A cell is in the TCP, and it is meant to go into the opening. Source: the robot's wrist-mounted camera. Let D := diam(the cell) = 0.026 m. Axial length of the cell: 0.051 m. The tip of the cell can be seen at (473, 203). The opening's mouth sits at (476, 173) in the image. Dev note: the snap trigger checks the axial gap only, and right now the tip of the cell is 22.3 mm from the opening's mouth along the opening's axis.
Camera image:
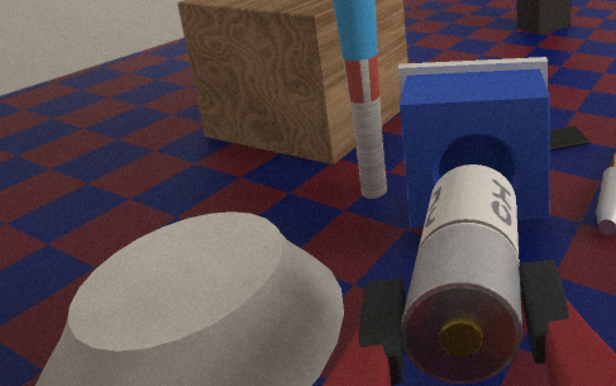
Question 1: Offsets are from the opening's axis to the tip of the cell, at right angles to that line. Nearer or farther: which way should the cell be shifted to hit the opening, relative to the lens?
Farther
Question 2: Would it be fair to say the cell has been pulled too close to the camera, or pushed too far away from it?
pulled
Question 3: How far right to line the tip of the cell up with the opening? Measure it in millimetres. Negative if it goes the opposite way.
1.5
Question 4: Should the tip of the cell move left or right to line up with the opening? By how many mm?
Right, 1.5 mm
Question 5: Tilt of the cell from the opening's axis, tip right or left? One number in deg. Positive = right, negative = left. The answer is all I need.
3.9
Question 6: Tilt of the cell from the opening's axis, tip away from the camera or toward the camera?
Away
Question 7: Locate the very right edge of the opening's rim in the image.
(514, 171)
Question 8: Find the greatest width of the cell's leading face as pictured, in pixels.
85 px
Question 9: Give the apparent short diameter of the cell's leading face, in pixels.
76 px
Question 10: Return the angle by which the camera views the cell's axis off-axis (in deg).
32.1°
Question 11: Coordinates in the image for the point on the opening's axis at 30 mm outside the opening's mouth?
(479, 230)
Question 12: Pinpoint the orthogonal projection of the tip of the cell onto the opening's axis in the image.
(478, 214)
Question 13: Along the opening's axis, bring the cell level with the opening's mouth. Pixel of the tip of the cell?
(472, 163)
